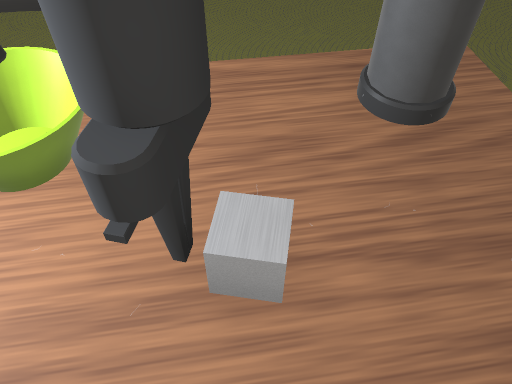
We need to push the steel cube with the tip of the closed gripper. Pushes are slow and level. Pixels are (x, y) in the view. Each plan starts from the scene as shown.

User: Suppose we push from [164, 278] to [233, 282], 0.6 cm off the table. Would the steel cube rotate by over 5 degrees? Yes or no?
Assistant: Yes

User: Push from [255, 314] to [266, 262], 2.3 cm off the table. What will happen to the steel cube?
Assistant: It slides, and turns counterclockwise by about 20° (seen from above).

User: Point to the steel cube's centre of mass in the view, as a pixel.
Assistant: [251, 246]
